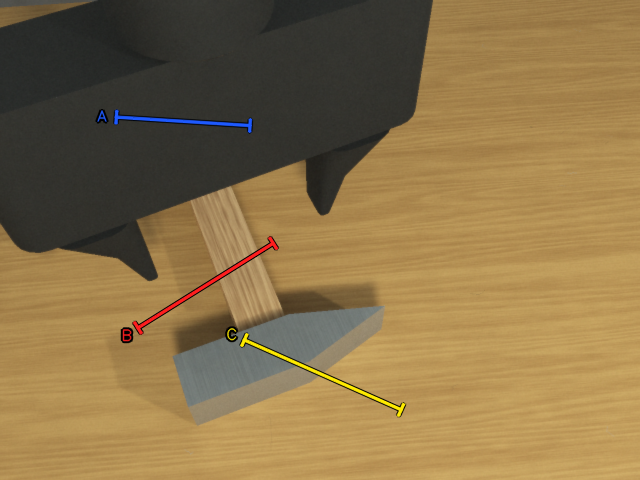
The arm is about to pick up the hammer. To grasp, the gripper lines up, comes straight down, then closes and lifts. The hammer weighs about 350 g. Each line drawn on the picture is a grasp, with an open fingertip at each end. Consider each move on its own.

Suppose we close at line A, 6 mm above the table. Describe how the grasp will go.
It swings in the fingers, since they grip too far from its center of mass.

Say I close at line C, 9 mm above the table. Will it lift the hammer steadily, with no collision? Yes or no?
No
